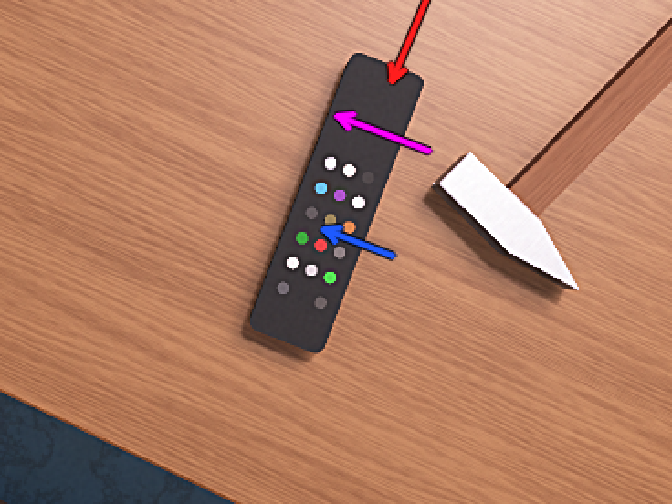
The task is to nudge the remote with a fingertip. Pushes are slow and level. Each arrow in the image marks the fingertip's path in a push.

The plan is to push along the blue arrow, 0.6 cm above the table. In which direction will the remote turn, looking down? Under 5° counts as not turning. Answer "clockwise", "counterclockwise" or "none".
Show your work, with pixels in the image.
The push goes from (392, 255) to (324, 229).
In the image, it goes mostly left.
The center of mass is at (335, 202).
The push's line passes below the center of mass.
Pushing left, below the center of mass, turns it clockwise.
Answer: clockwise
